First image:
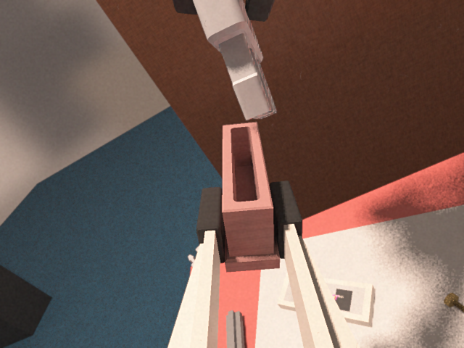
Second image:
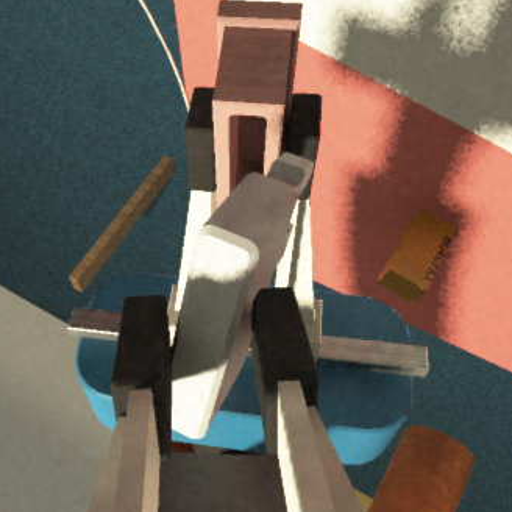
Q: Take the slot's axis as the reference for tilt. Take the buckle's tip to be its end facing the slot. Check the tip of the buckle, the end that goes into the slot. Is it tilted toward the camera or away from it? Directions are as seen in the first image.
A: Toward the camera
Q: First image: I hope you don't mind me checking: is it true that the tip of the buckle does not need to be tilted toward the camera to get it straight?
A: Yes
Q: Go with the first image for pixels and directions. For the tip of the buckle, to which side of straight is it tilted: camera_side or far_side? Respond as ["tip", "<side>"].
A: ["tip", "camera_side"]
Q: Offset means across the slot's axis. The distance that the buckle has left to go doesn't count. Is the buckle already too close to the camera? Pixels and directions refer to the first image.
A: No
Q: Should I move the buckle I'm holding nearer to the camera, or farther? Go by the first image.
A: I should move it nearer.
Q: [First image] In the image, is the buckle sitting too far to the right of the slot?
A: Yes
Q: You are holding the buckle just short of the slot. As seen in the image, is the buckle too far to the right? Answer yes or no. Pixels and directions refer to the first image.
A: Yes
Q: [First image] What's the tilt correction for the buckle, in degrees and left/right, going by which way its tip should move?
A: 16.6° left
